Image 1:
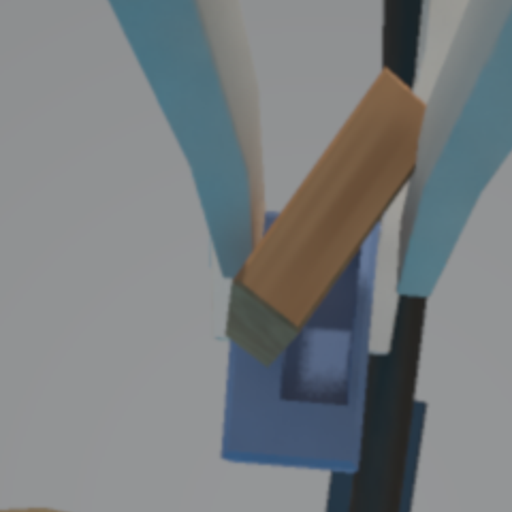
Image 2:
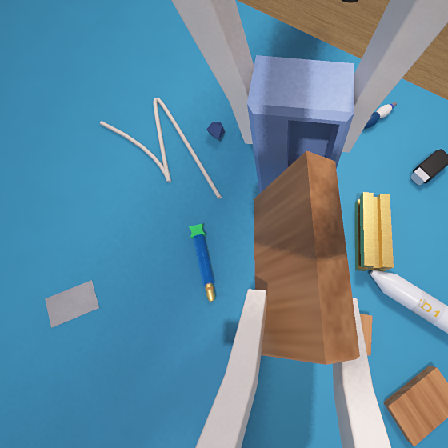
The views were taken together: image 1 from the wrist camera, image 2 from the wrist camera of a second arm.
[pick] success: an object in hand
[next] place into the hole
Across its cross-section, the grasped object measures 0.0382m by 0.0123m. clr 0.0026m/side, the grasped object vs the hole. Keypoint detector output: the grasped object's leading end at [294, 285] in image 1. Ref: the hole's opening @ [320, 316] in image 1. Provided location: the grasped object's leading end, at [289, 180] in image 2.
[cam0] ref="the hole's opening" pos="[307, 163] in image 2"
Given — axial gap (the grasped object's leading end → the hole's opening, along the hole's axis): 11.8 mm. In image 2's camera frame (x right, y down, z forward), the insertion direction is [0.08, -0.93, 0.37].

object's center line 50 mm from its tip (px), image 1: [328, 225]
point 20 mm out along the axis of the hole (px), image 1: [322, 293]
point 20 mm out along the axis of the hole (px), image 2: [304, 205]
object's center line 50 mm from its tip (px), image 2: [298, 315]
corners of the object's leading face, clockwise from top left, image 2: [255, 197], [306, 150], [331, 160], [277, 202]
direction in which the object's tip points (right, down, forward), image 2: [-0.06, -0.95, 0.30]
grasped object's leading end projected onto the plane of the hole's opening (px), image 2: [291, 156]
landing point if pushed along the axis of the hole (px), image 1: [295, 299]
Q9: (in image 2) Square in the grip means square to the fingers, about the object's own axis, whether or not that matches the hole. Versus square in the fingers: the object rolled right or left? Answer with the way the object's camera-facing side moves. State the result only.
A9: right
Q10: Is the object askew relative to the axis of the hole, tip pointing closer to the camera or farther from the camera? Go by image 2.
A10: closer
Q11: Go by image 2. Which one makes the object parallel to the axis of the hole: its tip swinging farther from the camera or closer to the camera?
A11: farther
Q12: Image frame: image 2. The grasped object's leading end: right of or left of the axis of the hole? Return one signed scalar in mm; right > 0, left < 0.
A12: -6.7
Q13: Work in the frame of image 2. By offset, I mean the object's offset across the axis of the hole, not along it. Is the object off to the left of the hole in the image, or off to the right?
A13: It's off to the left.
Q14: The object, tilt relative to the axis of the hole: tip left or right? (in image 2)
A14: left
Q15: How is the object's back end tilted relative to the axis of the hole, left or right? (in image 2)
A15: right
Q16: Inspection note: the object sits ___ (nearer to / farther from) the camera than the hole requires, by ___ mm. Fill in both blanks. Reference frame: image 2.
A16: Nearer to, 3.7 mm
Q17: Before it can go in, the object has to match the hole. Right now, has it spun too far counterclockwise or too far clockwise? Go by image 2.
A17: clockwise
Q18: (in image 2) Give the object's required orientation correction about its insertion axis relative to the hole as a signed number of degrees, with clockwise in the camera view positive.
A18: -31°
